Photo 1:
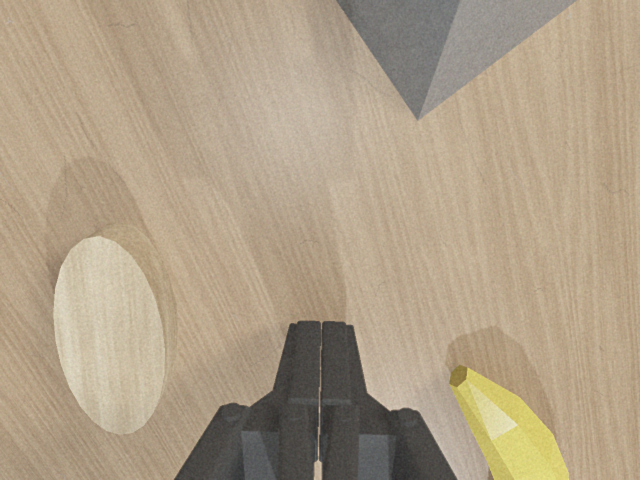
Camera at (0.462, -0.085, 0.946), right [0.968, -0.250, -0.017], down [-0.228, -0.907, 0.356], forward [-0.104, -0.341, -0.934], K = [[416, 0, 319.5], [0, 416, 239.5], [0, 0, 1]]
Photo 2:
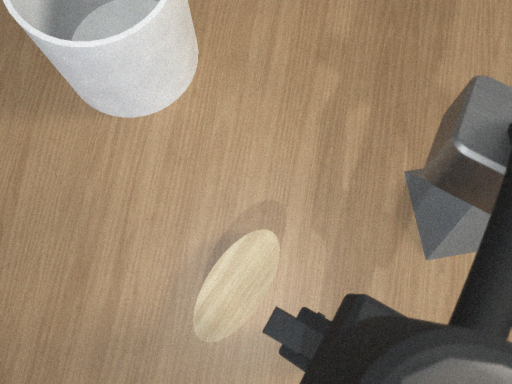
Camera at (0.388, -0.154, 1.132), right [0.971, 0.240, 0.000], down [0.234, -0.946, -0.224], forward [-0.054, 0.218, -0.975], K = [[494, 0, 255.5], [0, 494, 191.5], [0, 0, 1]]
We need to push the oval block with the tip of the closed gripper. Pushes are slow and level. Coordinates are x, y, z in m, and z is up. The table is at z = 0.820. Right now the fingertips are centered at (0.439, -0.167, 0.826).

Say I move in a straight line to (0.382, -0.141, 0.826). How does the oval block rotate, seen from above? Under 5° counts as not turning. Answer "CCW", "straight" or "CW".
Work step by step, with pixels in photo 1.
The push goes from (320, 348) to (135, 317).
In photo 1, it goes mostly left.
The center of mass is at (119, 333).
The push's line passes above the center of mass.
Pushing left, above the center of mass, turns it counterclockwise.
Answer: CCW
